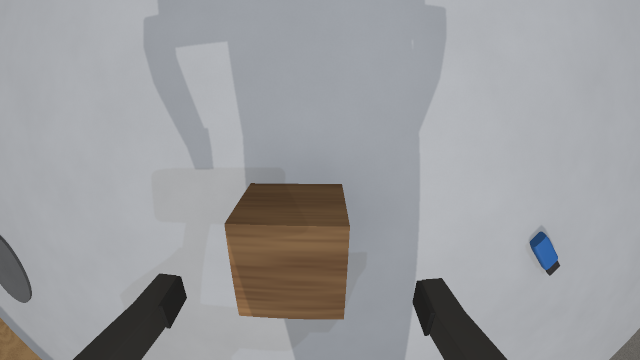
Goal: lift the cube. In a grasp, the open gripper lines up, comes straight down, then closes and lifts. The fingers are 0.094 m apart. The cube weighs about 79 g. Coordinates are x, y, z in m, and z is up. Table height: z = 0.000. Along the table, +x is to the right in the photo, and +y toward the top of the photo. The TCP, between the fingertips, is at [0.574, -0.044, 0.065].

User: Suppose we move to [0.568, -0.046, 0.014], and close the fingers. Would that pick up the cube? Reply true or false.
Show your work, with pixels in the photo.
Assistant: Open fingertips: [209, 233] and [378, 235]
Their height above the table: 0.014 m
Way in: clear.
The fingers overlap it by 0.037 m from their tips.
Width at the pads: 0.050 m
Once gripped, the pads press on it head-on.
Weight: about 79 g
Center of mass: [292, 247], 0.001 m horizontally from the middle of where it's gripped
The pads can hold that.
Answer: true

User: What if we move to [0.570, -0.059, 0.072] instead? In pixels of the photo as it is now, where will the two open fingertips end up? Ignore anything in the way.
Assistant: [180, 322] and [404, 330]

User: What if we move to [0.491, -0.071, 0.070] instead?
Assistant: [68, 310] and [217, 342]

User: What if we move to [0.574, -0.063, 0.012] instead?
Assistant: [224, 258] and [385, 259]

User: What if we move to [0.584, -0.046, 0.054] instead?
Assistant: [215, 277] and [428, 278]

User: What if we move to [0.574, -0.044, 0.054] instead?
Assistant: [193, 271] and [407, 275]

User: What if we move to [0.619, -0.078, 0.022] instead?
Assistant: [301, 292] and [458, 285]

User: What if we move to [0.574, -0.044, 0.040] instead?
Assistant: [203, 255] and [400, 257]
